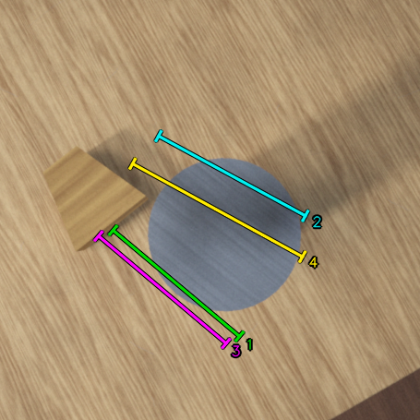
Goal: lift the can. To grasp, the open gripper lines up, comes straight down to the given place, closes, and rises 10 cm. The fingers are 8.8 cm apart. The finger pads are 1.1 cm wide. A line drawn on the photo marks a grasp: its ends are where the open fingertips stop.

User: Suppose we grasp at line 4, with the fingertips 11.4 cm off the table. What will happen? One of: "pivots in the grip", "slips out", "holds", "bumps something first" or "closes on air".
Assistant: holds
